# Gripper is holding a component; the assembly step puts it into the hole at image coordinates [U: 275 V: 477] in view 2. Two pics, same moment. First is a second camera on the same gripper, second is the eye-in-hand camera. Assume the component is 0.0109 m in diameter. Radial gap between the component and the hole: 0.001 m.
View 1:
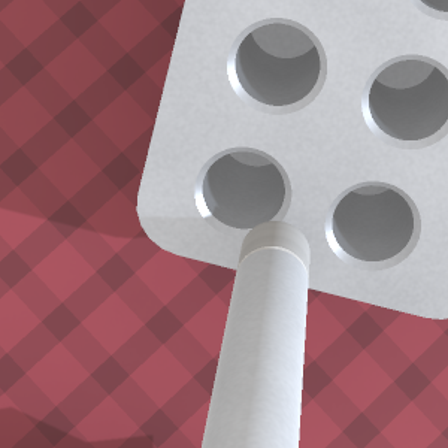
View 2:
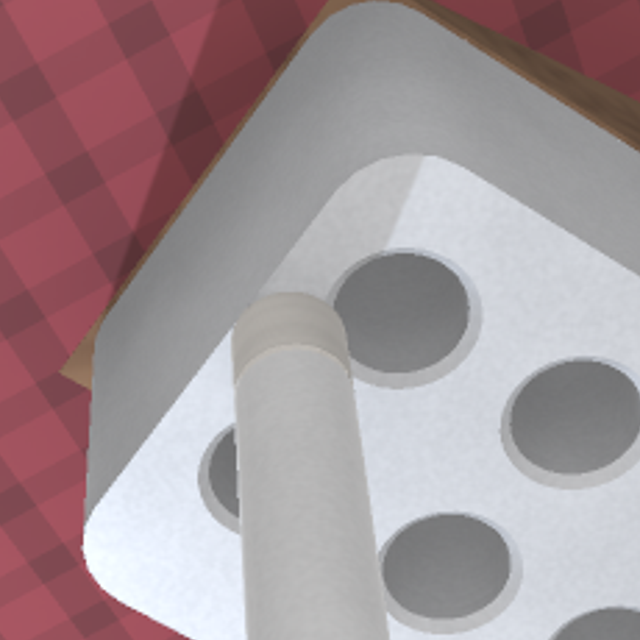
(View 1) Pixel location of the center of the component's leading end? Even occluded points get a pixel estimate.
[275, 250]
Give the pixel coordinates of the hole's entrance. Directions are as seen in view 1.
[373, 226]
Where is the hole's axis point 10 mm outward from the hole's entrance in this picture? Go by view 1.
[374, 252]
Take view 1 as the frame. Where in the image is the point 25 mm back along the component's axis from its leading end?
[266, 322]
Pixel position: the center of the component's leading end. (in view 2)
[288, 337]
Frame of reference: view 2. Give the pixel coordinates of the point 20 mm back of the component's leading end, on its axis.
[299, 450]
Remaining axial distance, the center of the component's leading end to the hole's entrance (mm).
0.1 mm
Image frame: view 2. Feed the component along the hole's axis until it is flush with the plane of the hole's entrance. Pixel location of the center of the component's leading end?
[288, 336]
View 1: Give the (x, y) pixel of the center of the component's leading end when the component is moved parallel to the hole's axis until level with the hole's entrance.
[275, 250]
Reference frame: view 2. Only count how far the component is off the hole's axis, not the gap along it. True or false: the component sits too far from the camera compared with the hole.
False
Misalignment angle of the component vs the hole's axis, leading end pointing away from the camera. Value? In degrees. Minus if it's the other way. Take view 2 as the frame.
0
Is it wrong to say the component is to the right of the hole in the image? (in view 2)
No
